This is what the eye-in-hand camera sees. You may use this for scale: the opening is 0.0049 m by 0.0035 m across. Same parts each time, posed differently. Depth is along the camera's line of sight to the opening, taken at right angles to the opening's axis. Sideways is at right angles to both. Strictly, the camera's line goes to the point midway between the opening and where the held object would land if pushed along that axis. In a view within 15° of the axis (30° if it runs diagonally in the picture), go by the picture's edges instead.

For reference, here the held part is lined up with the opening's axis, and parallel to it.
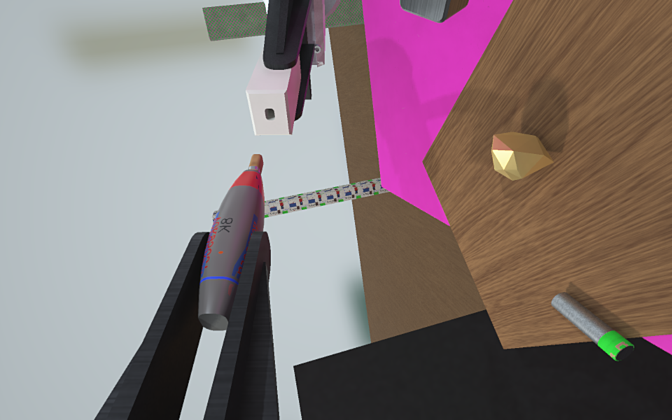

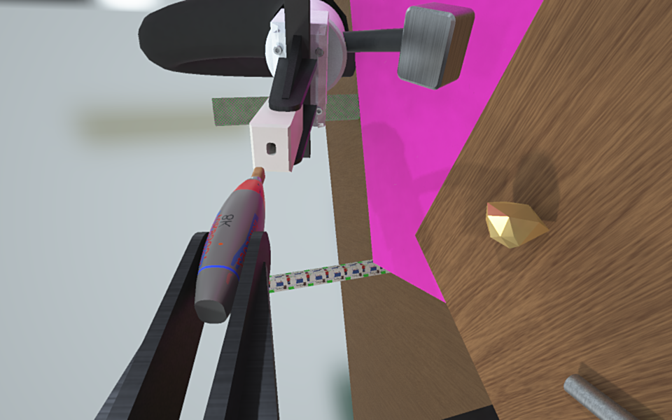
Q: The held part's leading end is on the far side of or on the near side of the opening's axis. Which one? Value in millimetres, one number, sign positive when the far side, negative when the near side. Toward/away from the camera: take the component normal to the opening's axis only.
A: 1.3
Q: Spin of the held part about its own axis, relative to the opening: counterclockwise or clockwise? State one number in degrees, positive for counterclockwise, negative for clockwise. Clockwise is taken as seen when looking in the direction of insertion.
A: 3
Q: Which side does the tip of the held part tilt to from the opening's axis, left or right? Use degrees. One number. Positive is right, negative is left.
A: -3
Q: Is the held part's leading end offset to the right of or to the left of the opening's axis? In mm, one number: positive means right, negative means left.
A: -0.1
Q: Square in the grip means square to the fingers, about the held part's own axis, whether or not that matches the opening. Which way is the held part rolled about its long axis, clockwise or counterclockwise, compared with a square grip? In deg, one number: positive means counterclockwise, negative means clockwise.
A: 0

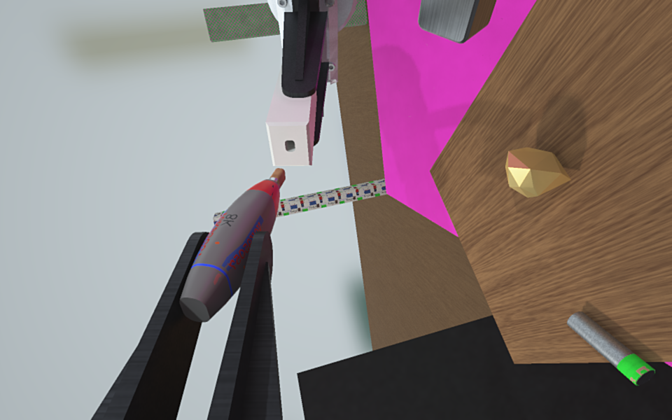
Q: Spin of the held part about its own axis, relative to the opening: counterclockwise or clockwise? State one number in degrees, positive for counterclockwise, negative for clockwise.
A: 0
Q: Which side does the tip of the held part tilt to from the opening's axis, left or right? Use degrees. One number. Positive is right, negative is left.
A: 12
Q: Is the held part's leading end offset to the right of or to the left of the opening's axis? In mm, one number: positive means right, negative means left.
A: -1.6
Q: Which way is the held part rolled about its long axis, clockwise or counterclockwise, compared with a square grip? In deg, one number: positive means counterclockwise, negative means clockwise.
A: -1

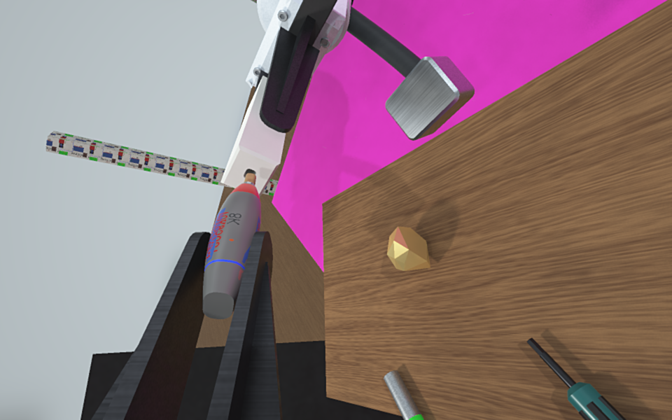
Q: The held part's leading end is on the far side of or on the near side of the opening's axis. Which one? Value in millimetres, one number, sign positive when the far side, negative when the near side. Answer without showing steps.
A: -3.6
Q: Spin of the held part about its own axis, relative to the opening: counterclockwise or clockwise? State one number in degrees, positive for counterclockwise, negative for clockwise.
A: 16
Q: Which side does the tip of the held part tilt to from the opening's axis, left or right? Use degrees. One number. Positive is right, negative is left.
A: 0
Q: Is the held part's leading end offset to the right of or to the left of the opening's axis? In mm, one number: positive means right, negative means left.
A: 0.7
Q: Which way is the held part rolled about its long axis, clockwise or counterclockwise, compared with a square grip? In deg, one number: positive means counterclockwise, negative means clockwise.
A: -15

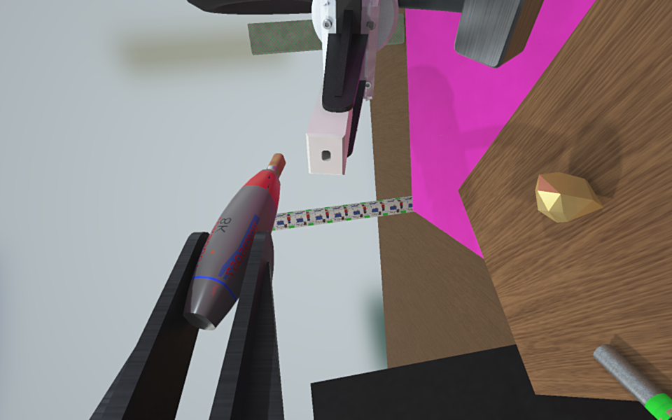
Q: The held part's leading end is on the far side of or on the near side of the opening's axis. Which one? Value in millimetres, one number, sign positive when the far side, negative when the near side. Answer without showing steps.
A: -9.7
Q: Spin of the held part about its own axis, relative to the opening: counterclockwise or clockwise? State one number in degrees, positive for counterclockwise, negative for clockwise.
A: 10
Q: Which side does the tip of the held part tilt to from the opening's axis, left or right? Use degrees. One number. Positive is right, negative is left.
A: 4
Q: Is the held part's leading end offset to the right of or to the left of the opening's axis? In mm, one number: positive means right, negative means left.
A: -14.8
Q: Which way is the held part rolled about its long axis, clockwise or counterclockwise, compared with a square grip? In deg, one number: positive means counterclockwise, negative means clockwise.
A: 10
